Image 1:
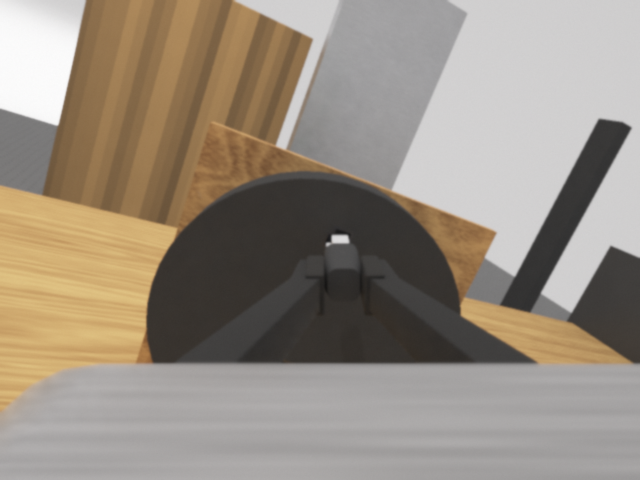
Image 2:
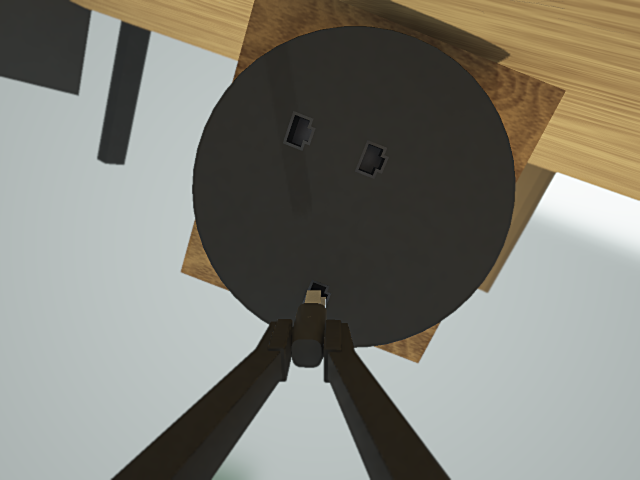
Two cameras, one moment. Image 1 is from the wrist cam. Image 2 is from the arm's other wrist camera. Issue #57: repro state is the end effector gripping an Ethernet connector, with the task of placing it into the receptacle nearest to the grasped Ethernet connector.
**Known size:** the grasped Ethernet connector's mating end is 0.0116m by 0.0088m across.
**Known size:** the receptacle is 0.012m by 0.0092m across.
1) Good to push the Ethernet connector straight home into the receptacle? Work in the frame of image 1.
No. Twist the Ethernet connector 21° clockwise, as seen from its back end. Then guide it straight in.
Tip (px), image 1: (339, 248)
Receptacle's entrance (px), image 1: (338, 243)
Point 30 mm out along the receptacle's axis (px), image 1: (344, 266)
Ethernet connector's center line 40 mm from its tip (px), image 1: (343, 282)
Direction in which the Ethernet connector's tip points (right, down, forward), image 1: [0.00, -0.25, 0.97]
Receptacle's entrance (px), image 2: (315, 295)
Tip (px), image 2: (314, 301)
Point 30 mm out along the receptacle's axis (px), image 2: (308, 324)
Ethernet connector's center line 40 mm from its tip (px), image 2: (307, 350)
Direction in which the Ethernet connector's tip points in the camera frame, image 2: [0.05, -0.28, 0.96]
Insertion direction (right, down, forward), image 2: [0.09, -0.27, 0.96]
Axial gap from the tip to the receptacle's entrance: 7.4 mm
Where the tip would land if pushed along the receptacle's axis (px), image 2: (315, 295)
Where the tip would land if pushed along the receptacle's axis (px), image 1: (338, 243)
